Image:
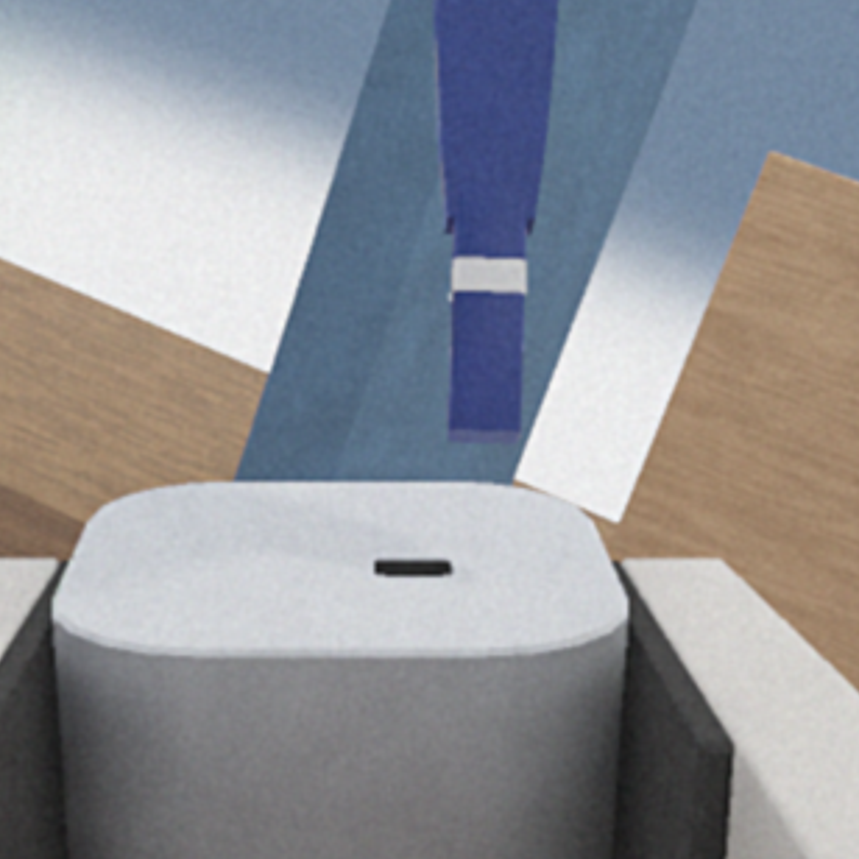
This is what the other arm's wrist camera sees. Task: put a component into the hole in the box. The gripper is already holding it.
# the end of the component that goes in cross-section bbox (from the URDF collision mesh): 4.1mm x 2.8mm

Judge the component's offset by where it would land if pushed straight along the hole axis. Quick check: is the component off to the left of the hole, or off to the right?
It's off to the right.
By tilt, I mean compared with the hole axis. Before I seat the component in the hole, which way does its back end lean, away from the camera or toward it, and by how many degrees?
Away from the camera, by 29 degrees.
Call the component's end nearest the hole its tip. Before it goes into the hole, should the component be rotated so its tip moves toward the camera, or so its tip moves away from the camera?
It should be rotated so its tip moves away from the camera.
